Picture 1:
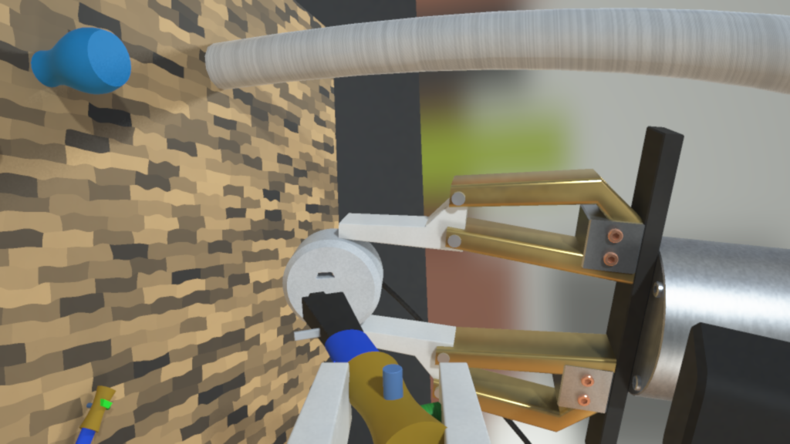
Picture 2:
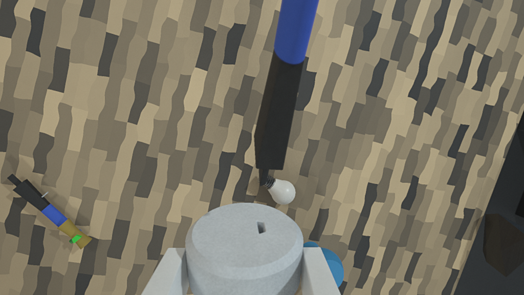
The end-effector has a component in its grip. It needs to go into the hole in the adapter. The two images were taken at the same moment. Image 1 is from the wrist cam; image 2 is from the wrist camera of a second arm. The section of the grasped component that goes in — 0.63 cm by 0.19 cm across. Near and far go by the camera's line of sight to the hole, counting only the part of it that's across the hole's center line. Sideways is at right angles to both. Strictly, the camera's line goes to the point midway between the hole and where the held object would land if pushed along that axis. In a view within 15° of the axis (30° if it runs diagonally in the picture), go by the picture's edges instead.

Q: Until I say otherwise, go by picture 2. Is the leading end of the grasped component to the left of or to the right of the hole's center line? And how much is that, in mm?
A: 0 mm
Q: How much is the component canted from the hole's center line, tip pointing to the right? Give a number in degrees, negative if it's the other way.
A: -7
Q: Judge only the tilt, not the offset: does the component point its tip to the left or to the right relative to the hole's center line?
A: Left
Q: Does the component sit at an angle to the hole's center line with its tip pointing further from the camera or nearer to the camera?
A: Further
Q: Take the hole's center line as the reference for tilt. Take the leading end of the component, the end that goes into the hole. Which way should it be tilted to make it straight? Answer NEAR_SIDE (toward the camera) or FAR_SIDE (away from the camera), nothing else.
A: NEAR_SIDE
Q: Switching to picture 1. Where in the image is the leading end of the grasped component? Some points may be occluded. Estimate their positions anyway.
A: [316, 294]
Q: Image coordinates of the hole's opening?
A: [325, 275]
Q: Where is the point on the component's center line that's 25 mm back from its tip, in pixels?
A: [332, 320]
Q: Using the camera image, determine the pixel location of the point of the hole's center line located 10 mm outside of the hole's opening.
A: [320, 286]
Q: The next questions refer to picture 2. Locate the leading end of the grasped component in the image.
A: [262, 178]
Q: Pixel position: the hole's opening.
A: [261, 226]
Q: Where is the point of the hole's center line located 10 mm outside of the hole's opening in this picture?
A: [261, 199]
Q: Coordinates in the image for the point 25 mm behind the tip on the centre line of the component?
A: [276, 112]
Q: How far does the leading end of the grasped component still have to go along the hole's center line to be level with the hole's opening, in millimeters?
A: 17 mm
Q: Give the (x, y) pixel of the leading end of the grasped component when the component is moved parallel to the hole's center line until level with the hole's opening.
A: [261, 226]
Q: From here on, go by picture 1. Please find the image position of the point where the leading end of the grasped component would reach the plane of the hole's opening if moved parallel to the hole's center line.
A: [325, 275]
